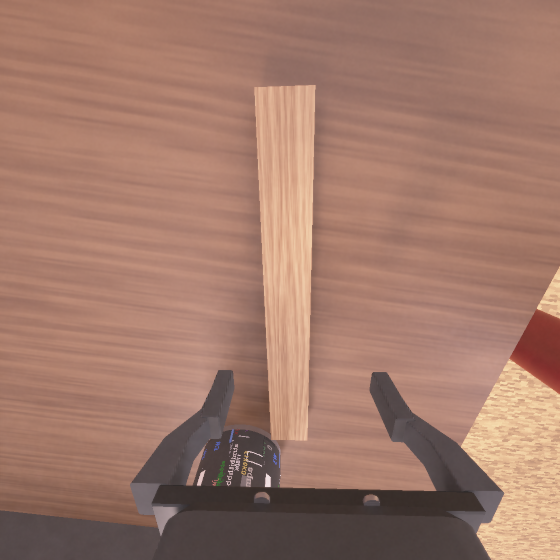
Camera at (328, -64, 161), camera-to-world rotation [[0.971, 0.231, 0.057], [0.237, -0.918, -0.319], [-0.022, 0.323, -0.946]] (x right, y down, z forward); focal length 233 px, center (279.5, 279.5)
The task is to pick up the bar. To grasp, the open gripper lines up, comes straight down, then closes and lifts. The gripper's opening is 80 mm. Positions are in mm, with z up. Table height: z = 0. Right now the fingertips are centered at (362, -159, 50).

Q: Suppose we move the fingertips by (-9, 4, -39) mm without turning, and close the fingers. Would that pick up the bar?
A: Yes

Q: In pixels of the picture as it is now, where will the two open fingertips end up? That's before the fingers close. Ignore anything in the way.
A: (234, 335) and (342, 335)

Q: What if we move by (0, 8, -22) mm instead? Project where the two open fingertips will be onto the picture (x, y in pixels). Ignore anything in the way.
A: (243, 345) and (363, 347)

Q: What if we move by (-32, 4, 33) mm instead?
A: (148, 411) and (330, 414)

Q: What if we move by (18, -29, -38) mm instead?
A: (260, 377) and (362, 379)

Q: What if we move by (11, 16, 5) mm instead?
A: (256, 368) and (402, 370)
